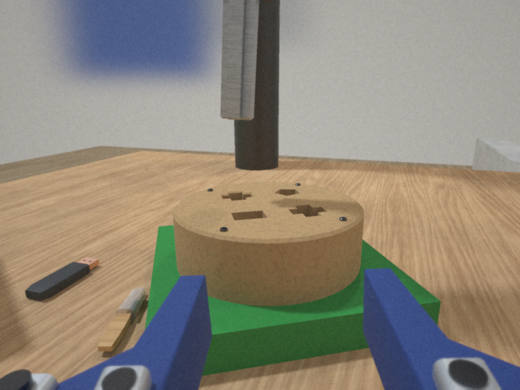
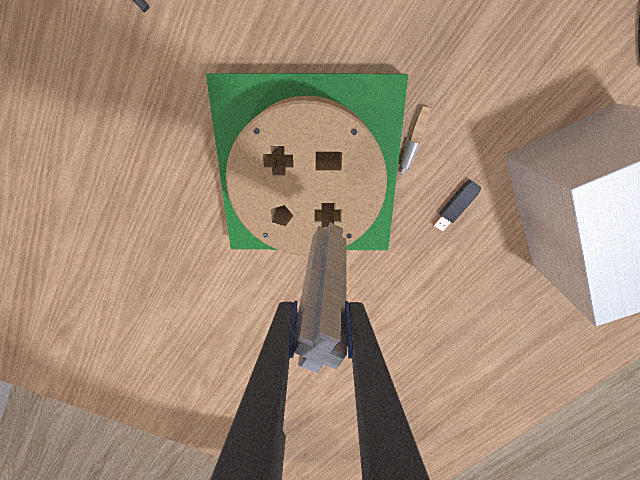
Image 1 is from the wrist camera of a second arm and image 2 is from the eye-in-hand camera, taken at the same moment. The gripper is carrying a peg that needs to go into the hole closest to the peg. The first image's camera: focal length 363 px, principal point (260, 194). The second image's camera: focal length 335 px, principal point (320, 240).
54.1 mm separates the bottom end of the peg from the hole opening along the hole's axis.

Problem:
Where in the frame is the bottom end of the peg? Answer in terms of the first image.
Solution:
(237, 119)
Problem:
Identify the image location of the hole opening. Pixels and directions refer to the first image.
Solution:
(237, 195)
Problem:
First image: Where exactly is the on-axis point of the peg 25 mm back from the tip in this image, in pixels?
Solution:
(238, 78)
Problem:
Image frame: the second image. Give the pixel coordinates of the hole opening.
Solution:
(327, 216)
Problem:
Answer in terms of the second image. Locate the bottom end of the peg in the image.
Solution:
(329, 236)
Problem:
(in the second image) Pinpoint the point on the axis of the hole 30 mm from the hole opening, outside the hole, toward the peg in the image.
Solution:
(328, 233)
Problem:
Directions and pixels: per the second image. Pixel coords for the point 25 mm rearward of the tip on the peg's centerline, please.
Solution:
(327, 256)
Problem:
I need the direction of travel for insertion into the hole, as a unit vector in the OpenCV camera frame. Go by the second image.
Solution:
[0.01, -0.47, 0.88]
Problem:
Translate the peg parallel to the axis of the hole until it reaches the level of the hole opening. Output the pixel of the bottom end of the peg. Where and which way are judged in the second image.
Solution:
(328, 204)
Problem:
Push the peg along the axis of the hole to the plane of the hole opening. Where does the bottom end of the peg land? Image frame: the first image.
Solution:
(239, 199)
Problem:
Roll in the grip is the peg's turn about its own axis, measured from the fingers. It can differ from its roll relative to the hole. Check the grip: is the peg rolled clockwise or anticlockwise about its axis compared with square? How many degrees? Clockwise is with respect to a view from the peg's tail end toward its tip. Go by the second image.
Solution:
25.3 degrees clockwise
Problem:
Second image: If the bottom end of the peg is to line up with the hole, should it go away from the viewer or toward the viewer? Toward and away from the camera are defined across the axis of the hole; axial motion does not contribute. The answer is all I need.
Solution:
away
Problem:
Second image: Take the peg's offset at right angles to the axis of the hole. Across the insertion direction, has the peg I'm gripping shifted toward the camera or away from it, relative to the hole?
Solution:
It has shifted toward the camera.
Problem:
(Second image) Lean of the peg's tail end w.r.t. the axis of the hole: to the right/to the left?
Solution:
left
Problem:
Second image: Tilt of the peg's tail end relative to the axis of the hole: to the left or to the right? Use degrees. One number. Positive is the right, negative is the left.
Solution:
-3.6
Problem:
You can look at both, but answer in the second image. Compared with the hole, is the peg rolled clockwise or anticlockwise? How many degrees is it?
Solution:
25.3 degrees clockwise
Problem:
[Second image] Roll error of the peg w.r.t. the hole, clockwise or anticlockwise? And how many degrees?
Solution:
25.3 degrees clockwise
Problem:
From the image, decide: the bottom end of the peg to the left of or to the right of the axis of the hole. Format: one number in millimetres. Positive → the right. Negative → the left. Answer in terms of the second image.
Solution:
+0.7
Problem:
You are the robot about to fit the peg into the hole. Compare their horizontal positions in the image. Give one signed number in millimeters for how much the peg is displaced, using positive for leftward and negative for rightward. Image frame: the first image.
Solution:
-1.2 mm
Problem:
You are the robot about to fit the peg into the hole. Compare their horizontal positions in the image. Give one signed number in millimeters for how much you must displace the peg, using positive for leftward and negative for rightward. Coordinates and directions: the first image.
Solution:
+1.2 mm
